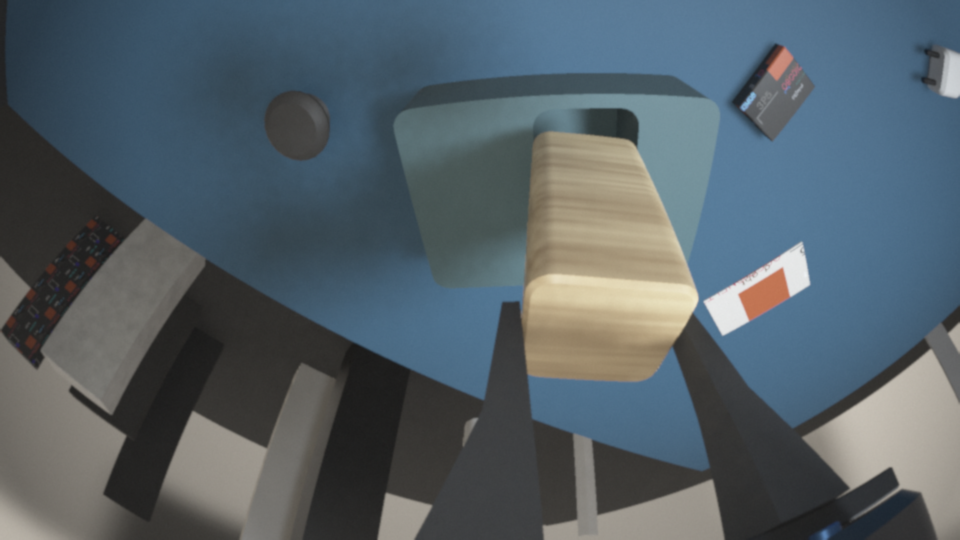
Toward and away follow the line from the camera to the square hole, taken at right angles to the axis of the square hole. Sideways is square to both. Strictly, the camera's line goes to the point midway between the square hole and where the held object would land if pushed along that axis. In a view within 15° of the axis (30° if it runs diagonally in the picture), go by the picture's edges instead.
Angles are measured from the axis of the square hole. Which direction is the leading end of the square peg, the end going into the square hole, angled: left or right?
right
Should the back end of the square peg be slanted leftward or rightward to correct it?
It should be slanted rightward.
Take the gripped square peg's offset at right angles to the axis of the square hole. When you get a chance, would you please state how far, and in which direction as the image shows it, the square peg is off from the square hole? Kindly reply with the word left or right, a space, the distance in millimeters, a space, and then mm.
left 4.9 mm
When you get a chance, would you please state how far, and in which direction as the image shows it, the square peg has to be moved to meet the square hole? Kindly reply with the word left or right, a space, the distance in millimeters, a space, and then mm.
right 4.9 mm
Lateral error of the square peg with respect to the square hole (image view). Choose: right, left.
Left
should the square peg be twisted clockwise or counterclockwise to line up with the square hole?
counterclockwise
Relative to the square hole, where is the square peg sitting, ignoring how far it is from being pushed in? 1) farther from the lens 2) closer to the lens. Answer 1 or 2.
1
